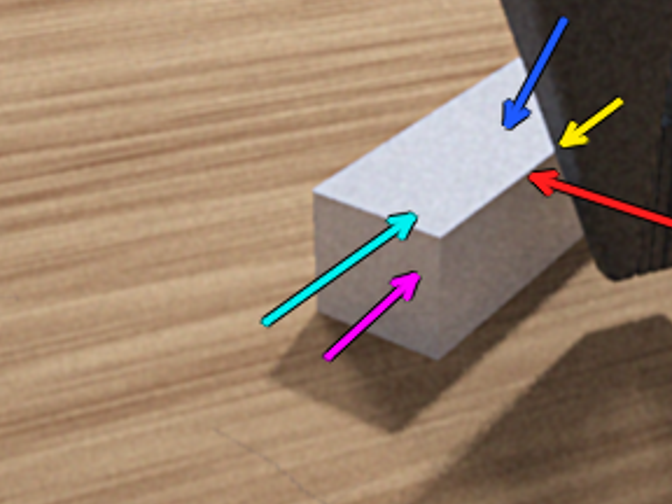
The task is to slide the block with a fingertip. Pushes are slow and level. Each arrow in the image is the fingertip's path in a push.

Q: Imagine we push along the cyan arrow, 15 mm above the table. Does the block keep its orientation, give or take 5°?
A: Yes
